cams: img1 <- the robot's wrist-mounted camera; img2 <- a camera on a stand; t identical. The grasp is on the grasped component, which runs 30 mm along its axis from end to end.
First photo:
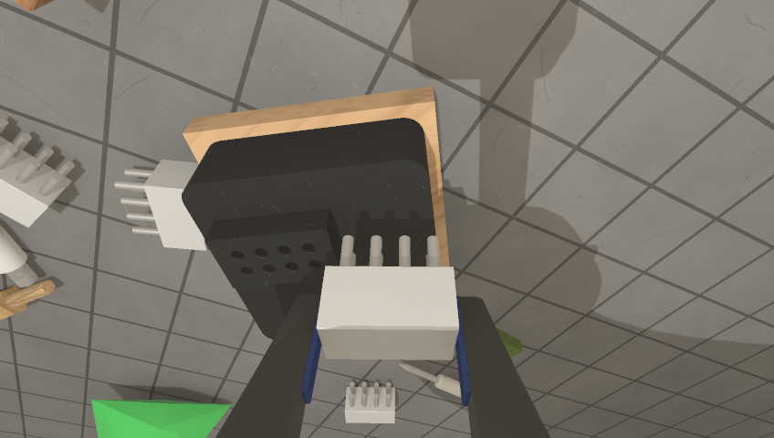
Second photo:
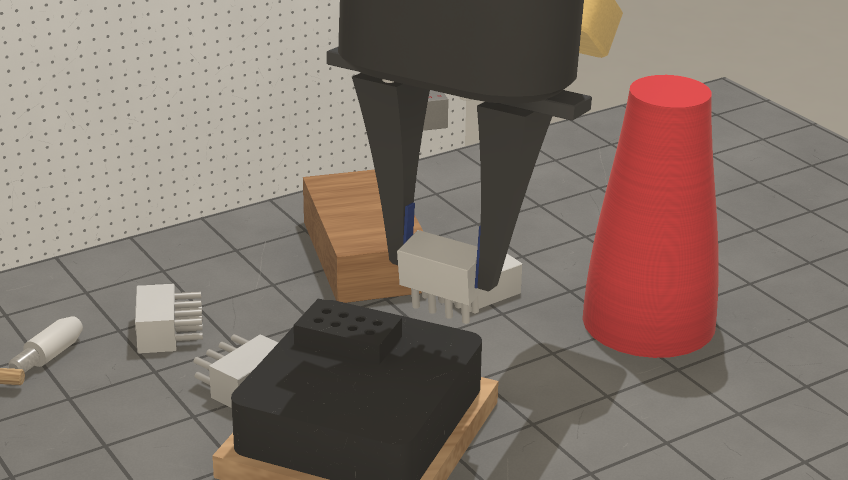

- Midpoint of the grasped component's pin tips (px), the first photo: (390, 247)
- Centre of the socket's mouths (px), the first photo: (276, 260)
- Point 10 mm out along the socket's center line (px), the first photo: (270, 284)
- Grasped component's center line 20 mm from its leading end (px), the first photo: (389, 308)
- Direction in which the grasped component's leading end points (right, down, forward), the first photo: [0.01, -0.74, 0.67]
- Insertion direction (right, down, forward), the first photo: [0.00, -0.66, 0.75]
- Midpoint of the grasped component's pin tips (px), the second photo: (445, 308)
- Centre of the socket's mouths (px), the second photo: (347, 321)
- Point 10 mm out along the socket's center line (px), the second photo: (347, 301)
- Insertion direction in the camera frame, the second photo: [-0.01, 0.88, 0.48]
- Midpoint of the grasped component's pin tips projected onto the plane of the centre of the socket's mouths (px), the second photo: (445, 328)
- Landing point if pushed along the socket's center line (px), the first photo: (391, 224)

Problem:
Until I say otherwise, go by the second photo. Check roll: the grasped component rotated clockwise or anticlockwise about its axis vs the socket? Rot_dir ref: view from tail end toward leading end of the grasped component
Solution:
Clockwise

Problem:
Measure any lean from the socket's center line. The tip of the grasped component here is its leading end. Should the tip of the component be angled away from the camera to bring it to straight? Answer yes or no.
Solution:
no

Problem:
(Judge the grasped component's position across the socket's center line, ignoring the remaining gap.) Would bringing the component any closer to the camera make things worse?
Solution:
Yes
